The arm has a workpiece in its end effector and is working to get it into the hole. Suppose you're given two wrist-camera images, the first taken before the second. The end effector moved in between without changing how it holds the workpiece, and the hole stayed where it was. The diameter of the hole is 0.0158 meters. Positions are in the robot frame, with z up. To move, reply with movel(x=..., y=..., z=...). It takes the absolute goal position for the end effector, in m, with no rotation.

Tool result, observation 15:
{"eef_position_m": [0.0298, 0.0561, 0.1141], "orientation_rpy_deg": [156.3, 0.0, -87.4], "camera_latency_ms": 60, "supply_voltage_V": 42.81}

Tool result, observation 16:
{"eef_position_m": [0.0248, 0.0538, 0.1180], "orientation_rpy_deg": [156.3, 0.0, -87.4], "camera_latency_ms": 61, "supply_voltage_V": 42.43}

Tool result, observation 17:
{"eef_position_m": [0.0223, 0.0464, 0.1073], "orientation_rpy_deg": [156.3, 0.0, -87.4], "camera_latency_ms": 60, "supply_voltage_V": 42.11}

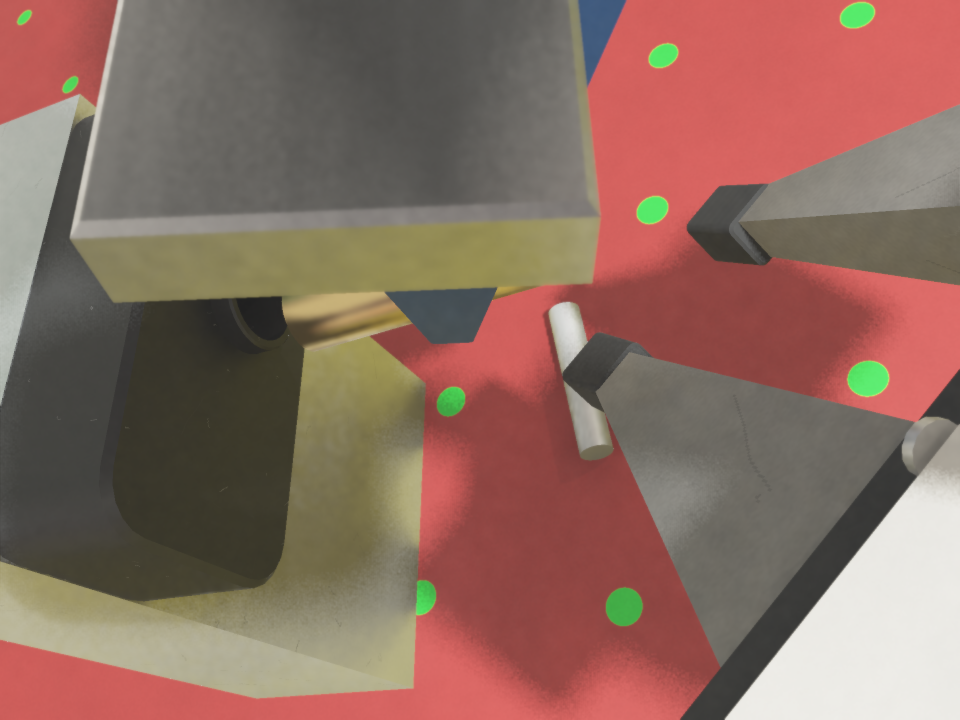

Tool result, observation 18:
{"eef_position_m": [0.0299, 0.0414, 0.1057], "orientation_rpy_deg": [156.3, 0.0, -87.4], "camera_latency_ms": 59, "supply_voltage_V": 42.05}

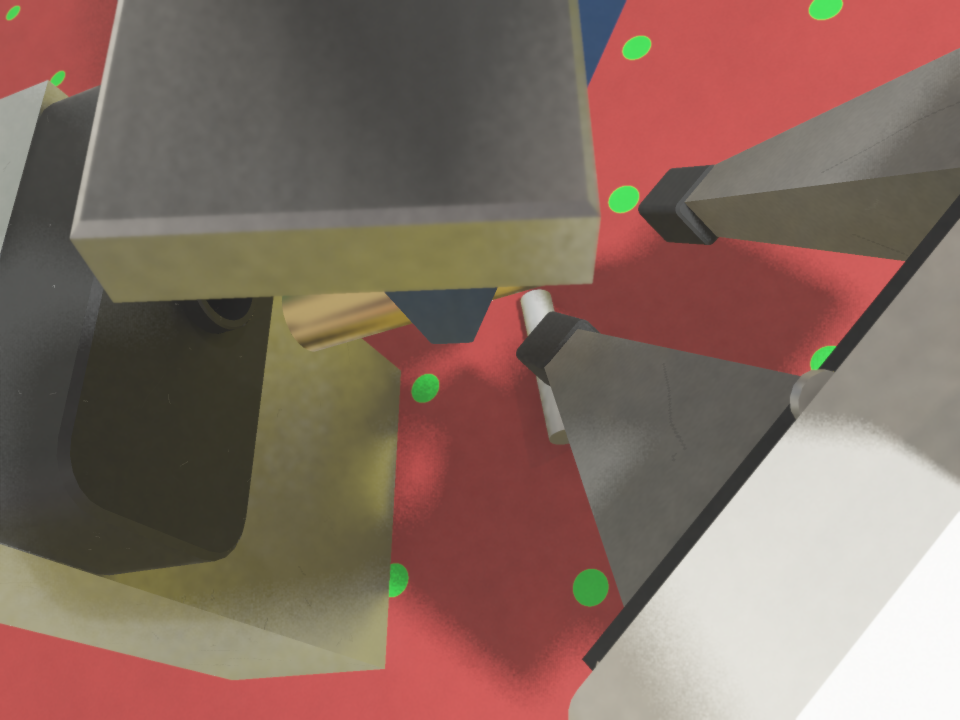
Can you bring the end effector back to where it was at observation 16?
movel(x=0.0248, y=0.0538, z=0.1180)
